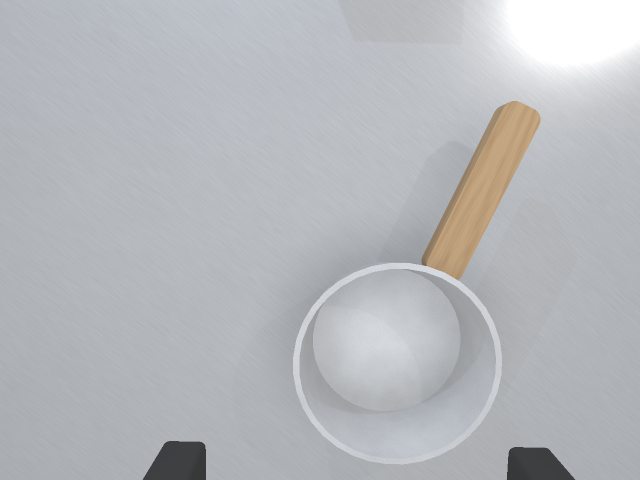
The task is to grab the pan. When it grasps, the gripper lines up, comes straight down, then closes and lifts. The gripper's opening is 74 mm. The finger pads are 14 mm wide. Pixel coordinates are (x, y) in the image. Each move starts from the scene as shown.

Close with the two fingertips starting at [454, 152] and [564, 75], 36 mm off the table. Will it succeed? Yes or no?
No

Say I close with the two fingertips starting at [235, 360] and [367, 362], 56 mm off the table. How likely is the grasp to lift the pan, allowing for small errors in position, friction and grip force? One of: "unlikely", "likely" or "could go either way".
unlikely
